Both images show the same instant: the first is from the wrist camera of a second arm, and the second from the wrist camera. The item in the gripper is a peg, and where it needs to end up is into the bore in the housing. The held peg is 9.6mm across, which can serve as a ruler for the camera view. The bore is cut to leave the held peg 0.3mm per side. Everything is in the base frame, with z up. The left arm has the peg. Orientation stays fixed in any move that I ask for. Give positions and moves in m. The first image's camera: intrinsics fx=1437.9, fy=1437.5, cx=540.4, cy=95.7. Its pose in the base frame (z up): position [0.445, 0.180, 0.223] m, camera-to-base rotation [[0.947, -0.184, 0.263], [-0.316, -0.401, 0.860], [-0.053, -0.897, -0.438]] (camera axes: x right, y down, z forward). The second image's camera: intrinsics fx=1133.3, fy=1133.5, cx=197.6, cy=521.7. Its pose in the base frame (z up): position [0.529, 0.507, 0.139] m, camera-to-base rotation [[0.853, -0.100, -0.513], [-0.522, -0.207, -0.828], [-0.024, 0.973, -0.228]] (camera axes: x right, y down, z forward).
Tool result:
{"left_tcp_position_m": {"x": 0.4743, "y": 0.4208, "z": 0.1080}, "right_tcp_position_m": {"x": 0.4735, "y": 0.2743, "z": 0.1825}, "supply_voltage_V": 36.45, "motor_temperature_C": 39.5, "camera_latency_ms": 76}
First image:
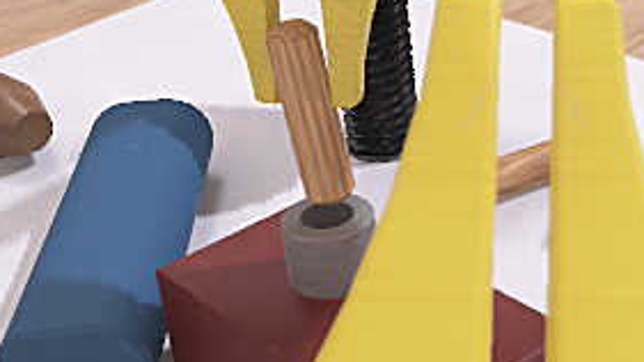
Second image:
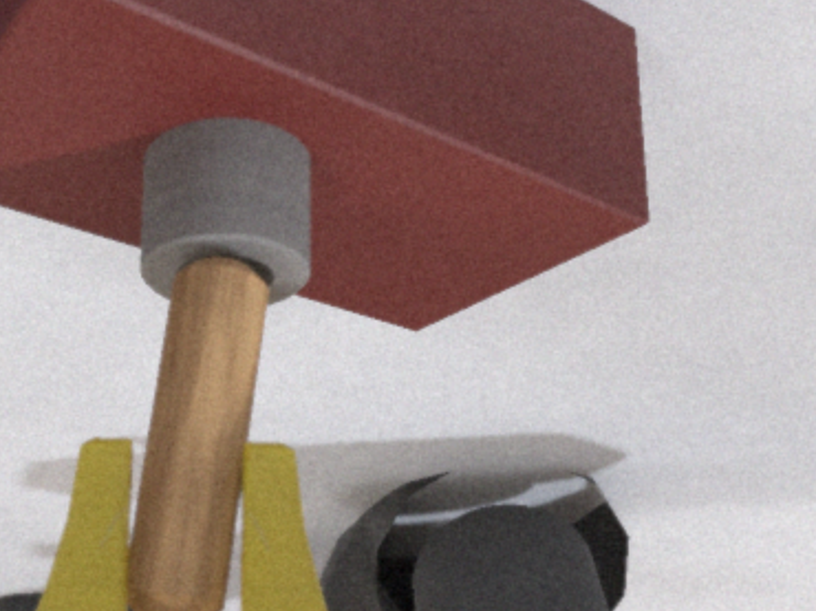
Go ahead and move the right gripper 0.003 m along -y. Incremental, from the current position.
{"x": 0.0000, "y": -0.0030, "z": 0.0000}
